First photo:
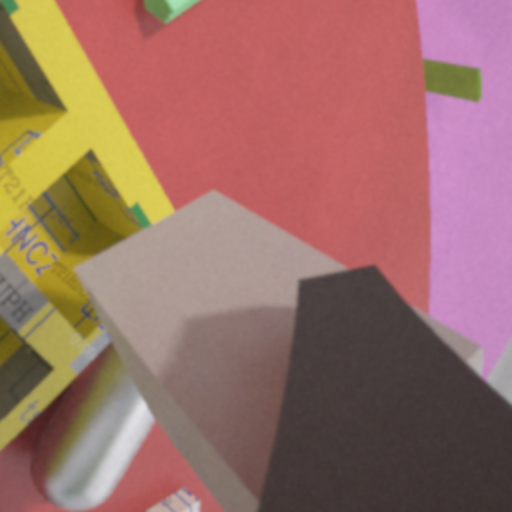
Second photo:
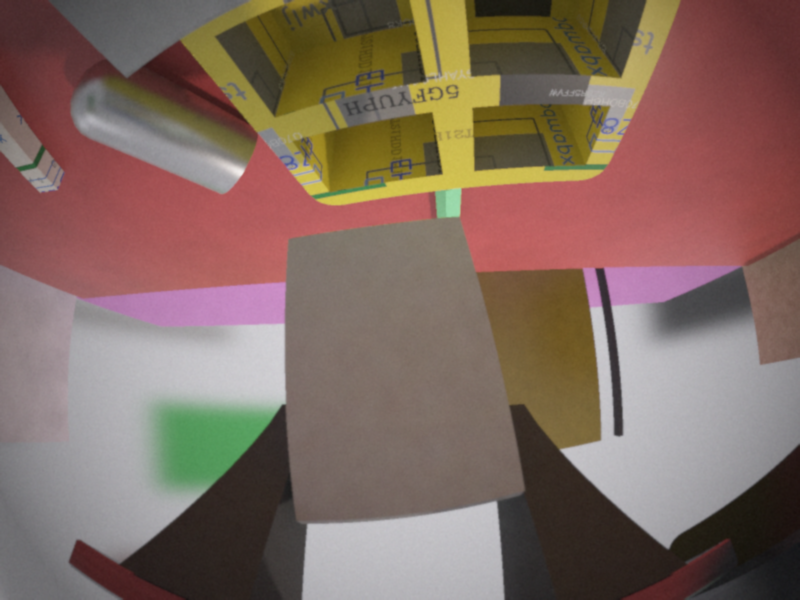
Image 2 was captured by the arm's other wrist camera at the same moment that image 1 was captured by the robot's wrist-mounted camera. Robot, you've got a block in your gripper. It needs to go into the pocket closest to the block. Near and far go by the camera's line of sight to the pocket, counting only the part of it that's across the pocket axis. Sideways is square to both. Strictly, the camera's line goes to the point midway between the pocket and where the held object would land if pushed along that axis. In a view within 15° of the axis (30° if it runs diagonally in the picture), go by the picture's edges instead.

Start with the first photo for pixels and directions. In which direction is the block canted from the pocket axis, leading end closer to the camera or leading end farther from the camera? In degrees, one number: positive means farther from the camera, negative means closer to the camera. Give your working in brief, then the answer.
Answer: Leading end at (178, 308)
20 mm back along its center line: (240, 370)
If it were straight, that would be at (262, 362)
The difference has a component of 11.6 px closer to the camera
At about 3.38 px/mm, that's 11.6 / 3.38 = 3.4 mm
Its tail end leans asin(3.4 / 20) = 10° that way, so its leading end points farther from the camera
Answer: 10
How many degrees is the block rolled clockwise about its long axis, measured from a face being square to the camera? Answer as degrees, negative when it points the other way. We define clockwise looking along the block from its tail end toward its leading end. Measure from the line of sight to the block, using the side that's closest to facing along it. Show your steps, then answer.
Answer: Across its leading end, its midline runs from (117, 344) to (235, 273)
Square to the camera, that would run from (127, 357) to (227, 259)
So it's rolled about 17° clockwise
Answer: 17
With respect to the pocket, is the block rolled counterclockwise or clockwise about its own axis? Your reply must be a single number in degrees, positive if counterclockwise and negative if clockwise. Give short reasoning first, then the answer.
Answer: Across its leading end, its midline runs from (117, 344) to (235, 273)
Matched to the pocket, that would run from (123, 353) to (230, 263)
So it's rolled about 11° clockwise
Answer: -11
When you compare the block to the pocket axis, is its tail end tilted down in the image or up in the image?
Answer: down
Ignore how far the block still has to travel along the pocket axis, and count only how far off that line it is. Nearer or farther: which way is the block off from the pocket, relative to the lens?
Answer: Nearer
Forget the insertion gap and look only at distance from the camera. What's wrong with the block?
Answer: Too close to the camera.
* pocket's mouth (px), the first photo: (87, 250)
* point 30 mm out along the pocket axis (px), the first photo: (177, 312)
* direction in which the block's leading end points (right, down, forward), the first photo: [-0.43, -0.24, 0.87]
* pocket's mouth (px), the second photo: (372, 156)
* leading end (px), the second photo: (378, 258)
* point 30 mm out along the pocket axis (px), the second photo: (373, 256)
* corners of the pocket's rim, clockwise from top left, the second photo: (292, 141), (432, 111), (443, 174), (329, 192)
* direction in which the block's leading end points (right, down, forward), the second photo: [-0.14, -0.88, 0.45]
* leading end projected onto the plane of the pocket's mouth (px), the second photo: (377, 156)
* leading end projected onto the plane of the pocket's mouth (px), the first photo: (85, 246)
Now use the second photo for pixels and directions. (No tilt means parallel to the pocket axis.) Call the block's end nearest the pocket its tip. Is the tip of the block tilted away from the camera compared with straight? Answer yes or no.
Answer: yes
